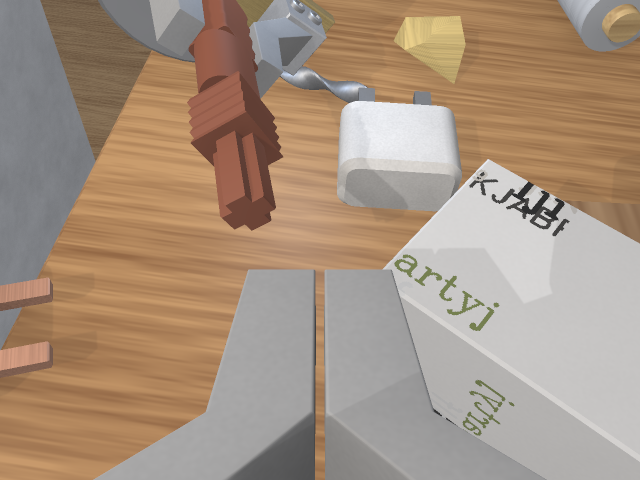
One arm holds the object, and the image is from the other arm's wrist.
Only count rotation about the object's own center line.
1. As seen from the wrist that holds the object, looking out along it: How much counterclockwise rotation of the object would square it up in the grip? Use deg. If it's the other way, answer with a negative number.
-22
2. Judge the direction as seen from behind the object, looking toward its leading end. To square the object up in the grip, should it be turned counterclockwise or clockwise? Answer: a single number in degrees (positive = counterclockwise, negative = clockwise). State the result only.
-22
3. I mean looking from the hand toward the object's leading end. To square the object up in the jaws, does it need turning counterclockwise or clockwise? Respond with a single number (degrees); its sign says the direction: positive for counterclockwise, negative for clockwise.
-22
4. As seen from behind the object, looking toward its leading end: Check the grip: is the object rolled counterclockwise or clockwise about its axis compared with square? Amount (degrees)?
22 degrees counterclockwise
